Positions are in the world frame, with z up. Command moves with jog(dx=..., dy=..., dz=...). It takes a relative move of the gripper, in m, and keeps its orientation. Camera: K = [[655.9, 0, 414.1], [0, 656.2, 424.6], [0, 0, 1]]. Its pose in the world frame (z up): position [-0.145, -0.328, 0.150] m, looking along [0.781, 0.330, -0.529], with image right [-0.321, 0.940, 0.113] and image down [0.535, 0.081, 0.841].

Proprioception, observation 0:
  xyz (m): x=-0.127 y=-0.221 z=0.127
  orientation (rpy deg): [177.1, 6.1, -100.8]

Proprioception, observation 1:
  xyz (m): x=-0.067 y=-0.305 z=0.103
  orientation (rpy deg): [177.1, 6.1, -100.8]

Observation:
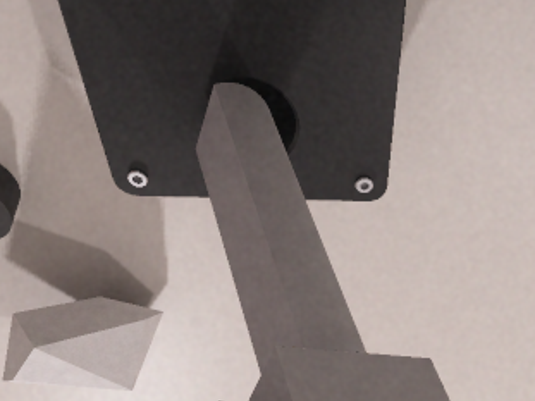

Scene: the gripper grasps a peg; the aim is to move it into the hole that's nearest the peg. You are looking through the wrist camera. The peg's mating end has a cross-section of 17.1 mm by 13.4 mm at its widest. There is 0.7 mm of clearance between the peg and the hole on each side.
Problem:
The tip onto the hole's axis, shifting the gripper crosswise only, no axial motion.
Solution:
jog(dx=0.001, dy=0.004, dz=0.000)
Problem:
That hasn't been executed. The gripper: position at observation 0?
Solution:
x=-0.127 y=-0.221 z=0.127
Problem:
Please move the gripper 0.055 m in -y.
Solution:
jog(dx=0.000, dy=-0.055, dz=0.000)
